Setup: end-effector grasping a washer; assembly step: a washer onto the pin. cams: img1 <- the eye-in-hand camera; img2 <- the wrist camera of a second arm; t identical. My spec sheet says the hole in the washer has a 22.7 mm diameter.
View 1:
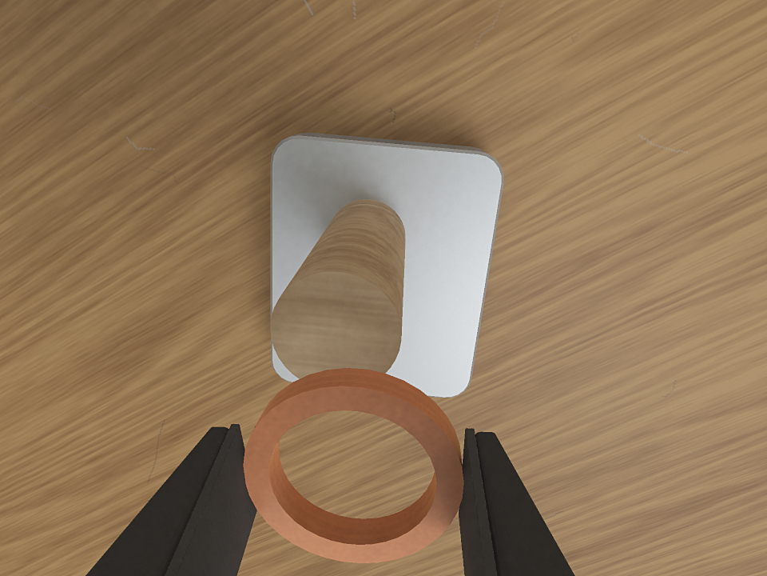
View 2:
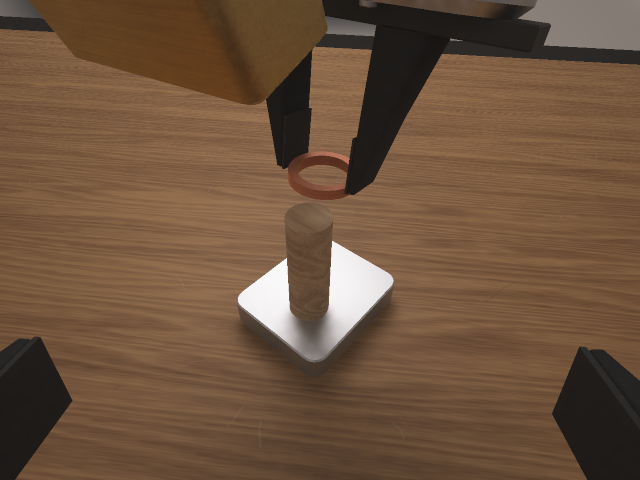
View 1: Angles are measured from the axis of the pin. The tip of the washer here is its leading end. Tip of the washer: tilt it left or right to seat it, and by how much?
Left by 2°
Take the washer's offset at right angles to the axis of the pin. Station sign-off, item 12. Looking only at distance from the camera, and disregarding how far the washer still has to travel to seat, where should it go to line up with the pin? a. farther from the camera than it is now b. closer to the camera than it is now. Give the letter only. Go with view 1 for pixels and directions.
b
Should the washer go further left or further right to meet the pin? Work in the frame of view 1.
left
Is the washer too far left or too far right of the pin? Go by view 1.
right
